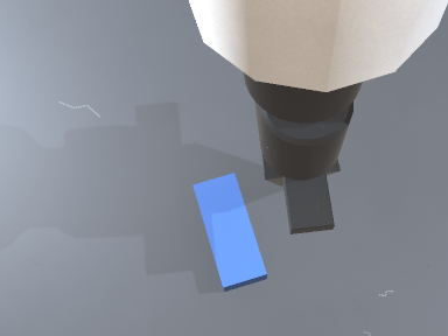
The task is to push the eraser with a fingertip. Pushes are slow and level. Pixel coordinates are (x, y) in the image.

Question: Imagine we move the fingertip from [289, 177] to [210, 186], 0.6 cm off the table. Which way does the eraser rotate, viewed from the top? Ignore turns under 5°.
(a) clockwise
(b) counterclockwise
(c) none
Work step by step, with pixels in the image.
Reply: In the image, it goes mostly left.
The center of mass is at [229, 231].
The push's line passes above the center of mass.
Pushing left, above the center of mass, turns it counterclockwise.
Answer: b
